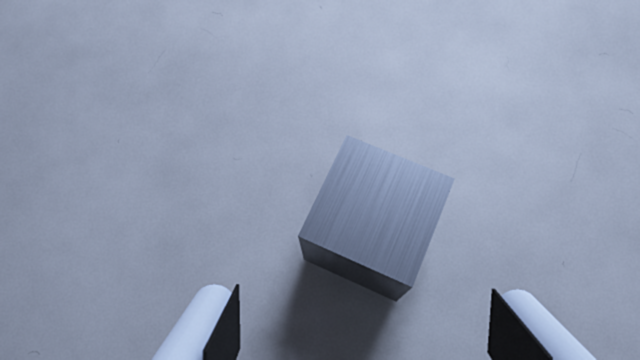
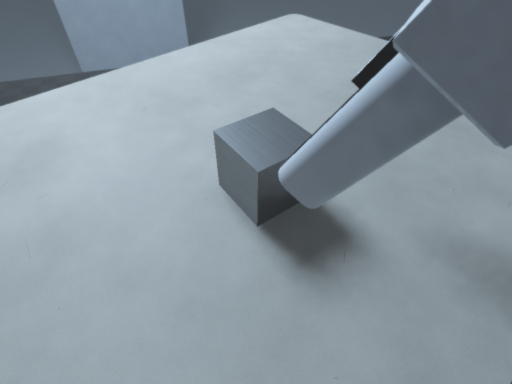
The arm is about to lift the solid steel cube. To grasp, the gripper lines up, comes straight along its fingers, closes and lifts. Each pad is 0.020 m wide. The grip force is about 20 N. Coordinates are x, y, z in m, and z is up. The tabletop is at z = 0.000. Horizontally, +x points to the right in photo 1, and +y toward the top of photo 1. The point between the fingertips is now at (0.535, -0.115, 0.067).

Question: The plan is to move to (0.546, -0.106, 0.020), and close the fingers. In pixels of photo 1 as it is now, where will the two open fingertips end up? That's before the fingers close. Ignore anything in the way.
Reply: (289, 301) and (476, 304)

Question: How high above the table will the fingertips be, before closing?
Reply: 0.020 m

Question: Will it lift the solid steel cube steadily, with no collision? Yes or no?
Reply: No
